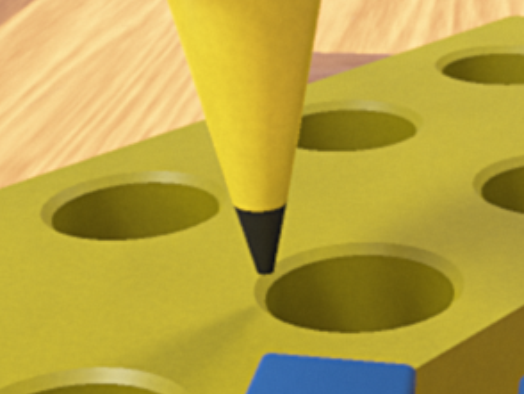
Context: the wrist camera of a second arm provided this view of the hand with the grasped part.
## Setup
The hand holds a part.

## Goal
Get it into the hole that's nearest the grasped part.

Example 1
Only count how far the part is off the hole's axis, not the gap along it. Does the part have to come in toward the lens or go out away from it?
out
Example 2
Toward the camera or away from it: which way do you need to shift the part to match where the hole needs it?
Away
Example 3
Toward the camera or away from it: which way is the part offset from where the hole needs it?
Toward
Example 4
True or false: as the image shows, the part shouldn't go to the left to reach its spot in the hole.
True
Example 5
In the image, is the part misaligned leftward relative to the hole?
Yes
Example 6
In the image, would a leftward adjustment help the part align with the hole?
No
